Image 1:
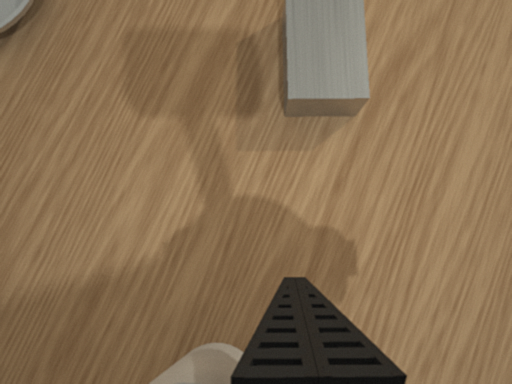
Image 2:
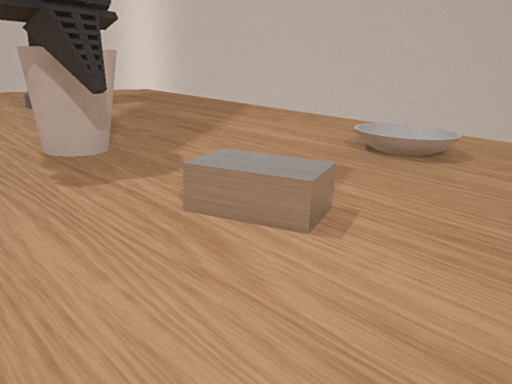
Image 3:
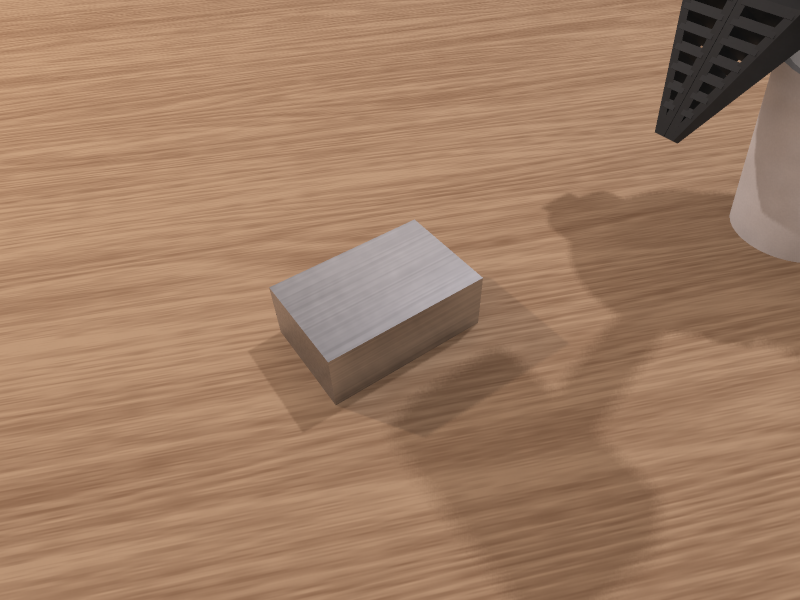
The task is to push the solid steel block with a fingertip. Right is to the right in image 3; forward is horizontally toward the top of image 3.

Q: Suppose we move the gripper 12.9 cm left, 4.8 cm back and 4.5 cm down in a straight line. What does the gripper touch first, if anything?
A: The solid steel block
